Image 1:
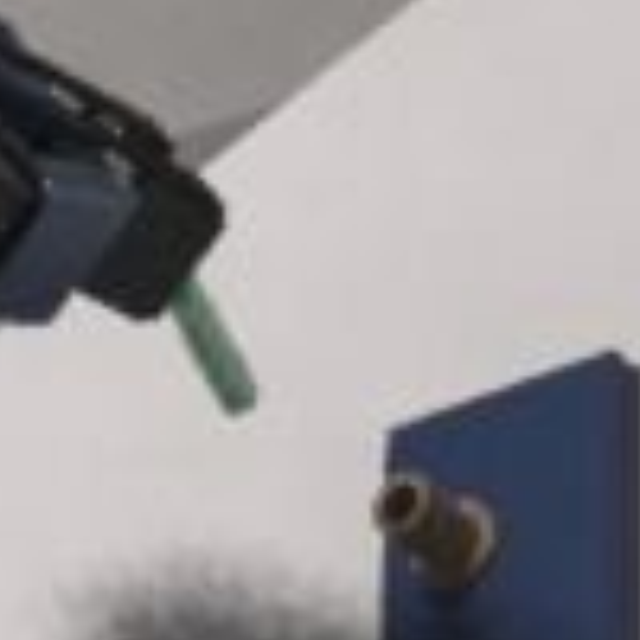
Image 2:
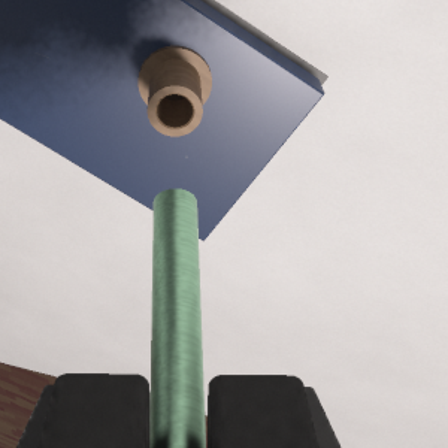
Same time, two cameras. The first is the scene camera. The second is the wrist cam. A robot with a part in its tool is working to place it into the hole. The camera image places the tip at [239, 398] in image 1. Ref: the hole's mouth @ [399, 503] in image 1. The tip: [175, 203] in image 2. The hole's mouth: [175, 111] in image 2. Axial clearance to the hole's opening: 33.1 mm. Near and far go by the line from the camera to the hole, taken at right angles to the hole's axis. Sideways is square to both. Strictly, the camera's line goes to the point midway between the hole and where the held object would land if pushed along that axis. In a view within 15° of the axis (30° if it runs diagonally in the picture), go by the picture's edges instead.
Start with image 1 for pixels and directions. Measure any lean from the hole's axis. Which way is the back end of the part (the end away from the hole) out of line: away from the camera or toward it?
Toward it
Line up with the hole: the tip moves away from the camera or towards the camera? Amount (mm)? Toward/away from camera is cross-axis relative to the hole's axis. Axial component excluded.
0 mm
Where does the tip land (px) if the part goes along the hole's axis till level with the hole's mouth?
[389, 512]
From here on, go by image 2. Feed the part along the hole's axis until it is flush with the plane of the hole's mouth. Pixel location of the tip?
[175, 101]
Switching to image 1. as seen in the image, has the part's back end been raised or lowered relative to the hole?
it's been raised.
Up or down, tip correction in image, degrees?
Up 18°
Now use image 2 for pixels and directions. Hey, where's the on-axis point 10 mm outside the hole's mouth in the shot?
[174, 137]
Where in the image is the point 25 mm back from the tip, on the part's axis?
[177, 383]
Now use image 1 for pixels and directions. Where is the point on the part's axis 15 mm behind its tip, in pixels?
[196, 318]
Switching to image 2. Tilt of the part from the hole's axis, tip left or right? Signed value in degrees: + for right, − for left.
-1
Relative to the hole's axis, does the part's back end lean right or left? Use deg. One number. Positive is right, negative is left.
+1
